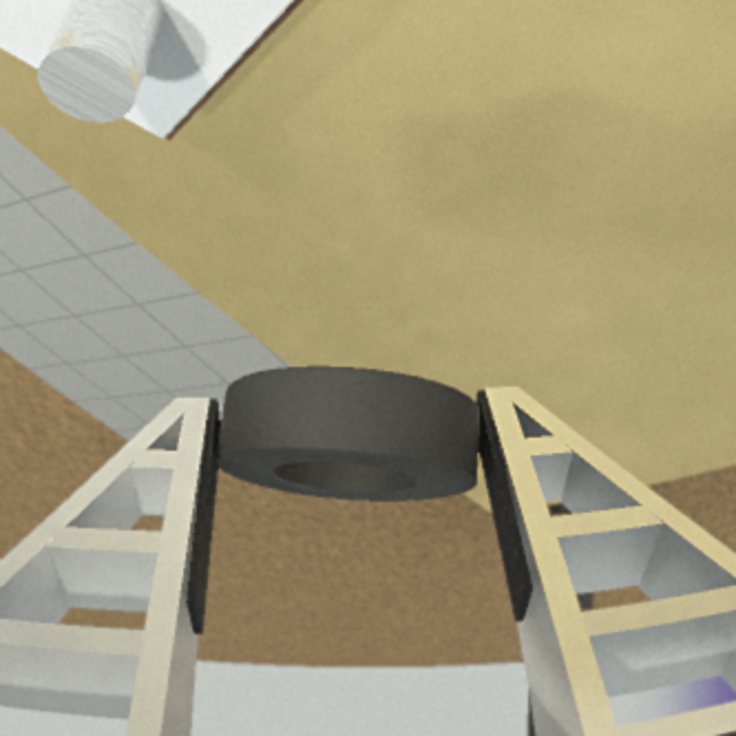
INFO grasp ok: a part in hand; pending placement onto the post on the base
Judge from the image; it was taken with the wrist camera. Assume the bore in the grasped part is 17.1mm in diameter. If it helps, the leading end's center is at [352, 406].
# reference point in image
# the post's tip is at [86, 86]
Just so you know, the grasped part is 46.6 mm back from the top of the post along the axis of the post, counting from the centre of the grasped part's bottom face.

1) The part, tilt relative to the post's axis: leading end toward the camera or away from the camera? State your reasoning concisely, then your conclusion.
Leading end at [352, 406]
10 mm back along its center line: [345, 487]
If it were straight, that would be at [345, 483]
The difference has a component of 5.9 px away from the camera
At about 3.59 px/mm, that's 5.9 / 3.59 = 1.6 mm
Its back end leans asin(1.6 / 10) = 9° that way, so its leading end points toward the camera
Answer: toward
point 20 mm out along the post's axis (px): [47, 182]
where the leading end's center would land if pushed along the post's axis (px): [375, 126]
